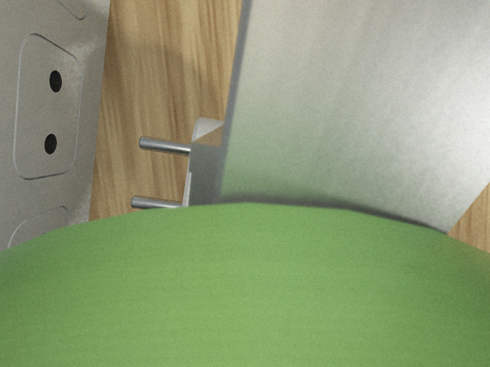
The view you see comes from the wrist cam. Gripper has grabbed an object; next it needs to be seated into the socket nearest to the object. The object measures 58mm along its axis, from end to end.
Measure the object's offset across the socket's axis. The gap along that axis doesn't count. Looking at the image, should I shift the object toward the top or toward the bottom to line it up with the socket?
Shift it toward the top of the image.

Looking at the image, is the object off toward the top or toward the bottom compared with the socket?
It's off toward the bottom of the image.

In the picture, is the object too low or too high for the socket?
It's too low in the picture.
